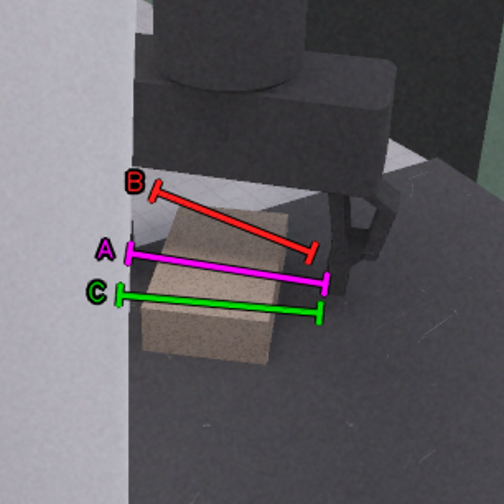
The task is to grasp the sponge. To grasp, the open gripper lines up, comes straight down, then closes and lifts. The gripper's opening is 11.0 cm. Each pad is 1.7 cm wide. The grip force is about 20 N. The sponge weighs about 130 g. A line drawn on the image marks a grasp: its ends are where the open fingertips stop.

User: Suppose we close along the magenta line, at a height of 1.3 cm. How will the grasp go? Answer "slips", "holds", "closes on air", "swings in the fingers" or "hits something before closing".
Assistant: holds
